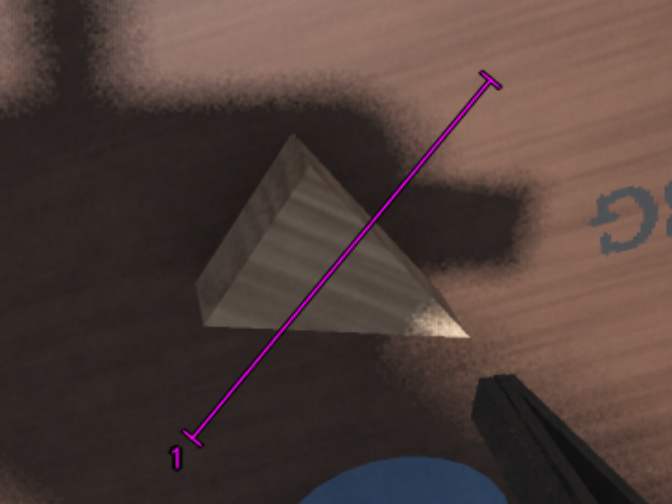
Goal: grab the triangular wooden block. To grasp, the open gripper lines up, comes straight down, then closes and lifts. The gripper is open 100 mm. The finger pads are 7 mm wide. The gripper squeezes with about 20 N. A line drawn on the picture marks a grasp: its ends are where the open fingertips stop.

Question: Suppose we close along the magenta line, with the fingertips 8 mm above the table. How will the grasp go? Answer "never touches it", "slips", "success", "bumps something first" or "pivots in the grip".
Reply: success
